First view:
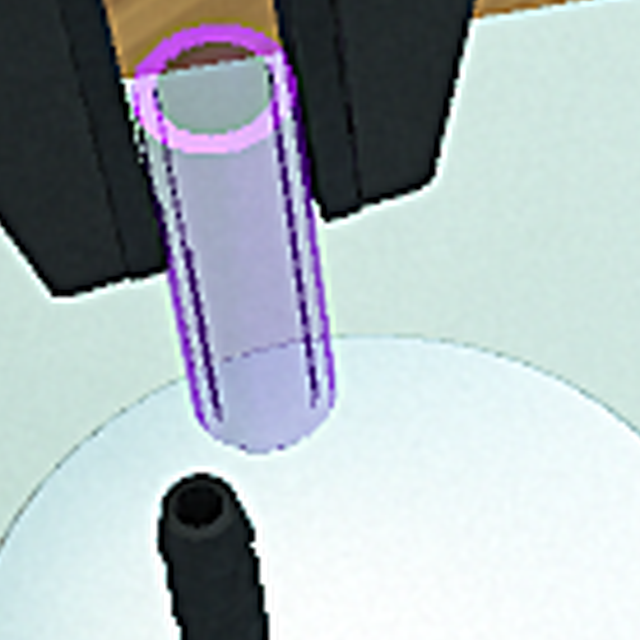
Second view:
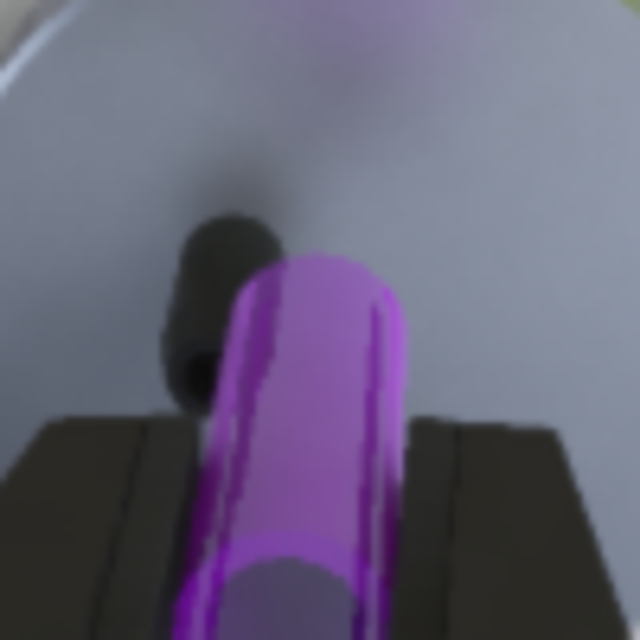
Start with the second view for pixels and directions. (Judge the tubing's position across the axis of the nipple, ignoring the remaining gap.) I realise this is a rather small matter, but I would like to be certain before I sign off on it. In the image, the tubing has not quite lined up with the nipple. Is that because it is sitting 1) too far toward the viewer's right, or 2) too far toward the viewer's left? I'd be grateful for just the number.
1
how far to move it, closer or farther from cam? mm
farther, 5.0 mm
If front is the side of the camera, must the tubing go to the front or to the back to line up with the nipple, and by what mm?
To the back, 5.0 mm.
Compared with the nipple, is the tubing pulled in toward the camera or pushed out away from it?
Pulled in
